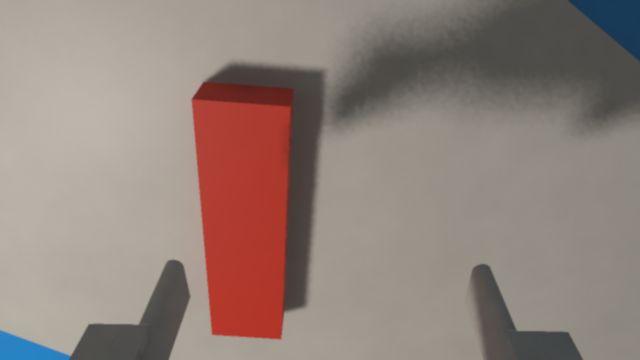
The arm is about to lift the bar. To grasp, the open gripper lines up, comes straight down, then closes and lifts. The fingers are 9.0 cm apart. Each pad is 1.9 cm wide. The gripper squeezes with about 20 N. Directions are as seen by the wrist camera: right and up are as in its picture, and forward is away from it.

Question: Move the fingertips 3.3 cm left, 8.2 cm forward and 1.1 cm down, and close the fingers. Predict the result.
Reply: It's held firmly, and lifts cleanly.

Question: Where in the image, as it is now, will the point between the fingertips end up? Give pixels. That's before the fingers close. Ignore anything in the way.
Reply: [259, 267]

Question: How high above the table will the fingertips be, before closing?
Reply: 0.7 cm
